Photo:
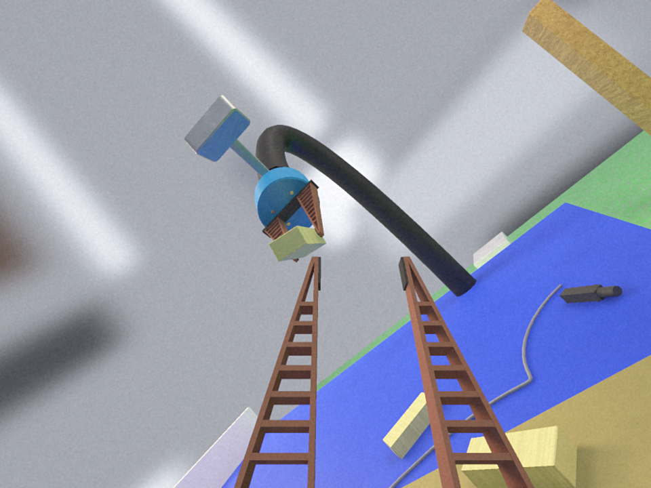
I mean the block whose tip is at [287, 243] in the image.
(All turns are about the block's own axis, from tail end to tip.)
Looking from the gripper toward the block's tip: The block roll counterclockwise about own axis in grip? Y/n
Yes

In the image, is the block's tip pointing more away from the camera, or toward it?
Toward

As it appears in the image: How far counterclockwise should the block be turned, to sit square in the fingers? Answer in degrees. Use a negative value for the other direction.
13

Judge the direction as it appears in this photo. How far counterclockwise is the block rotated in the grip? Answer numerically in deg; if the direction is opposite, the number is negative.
-13
